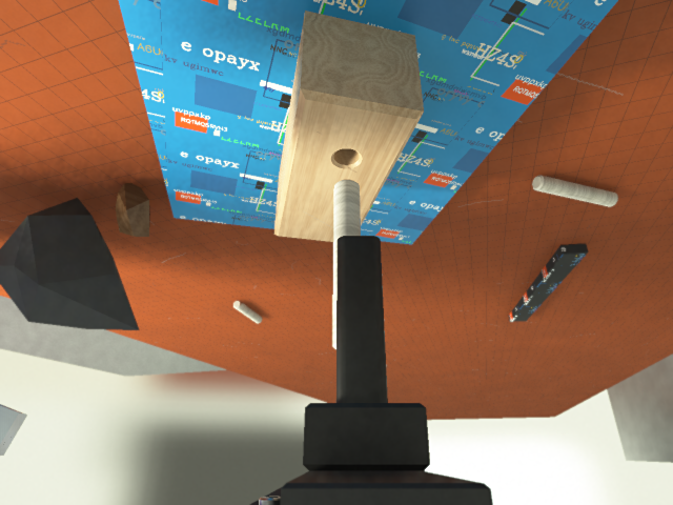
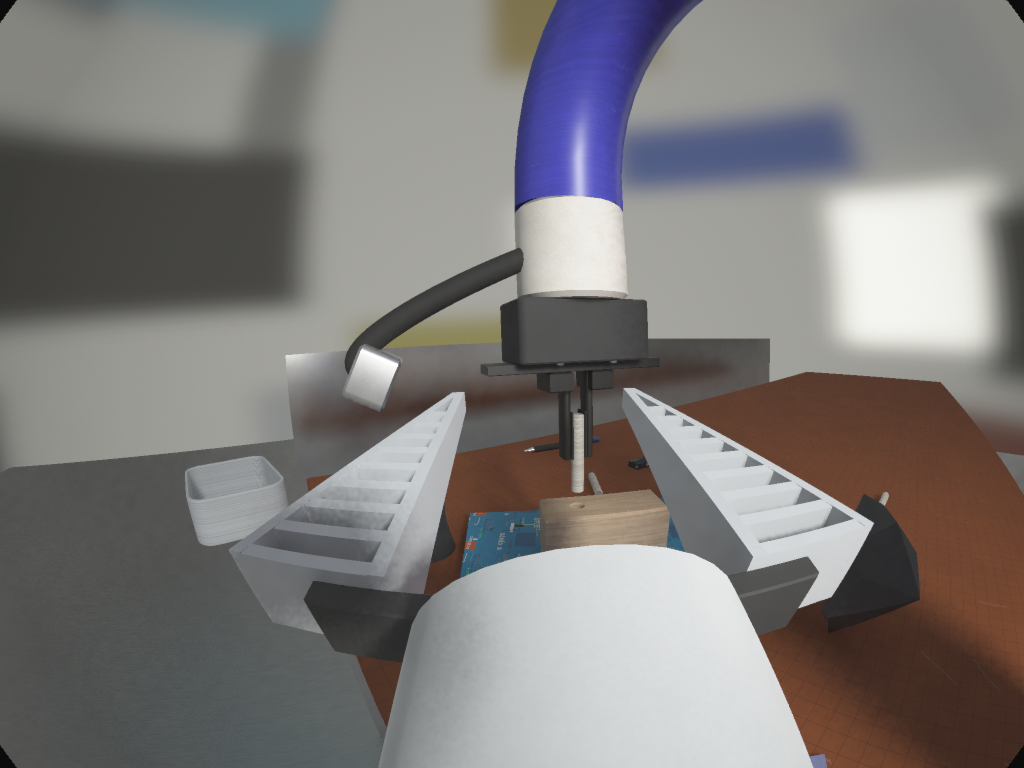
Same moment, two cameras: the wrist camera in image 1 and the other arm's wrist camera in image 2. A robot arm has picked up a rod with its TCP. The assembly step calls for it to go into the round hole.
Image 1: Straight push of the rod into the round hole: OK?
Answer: Yes. It's lined up and straight, so slide it straight in.
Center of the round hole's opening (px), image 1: (346, 159)
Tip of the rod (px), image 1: (346, 185)
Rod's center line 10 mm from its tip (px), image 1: (347, 212)
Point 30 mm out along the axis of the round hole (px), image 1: (347, 241)
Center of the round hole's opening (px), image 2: (577, 505)
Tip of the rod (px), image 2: (577, 491)
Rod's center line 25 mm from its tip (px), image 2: (577, 454)
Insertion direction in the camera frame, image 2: [0.04, 0.99, 0.11]
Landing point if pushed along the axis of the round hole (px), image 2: (577, 505)
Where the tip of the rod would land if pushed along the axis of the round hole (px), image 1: (346, 159)
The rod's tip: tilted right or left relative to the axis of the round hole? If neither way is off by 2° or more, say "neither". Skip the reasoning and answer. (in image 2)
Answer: neither
